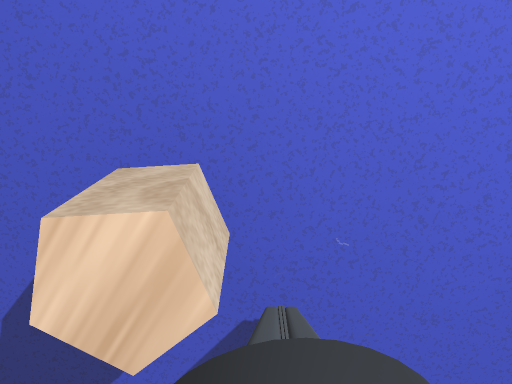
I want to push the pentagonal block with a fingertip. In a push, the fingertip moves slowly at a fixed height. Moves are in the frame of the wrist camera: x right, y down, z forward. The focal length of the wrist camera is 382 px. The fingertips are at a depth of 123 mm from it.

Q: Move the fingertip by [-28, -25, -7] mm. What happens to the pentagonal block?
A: It slides along with almost no turn.
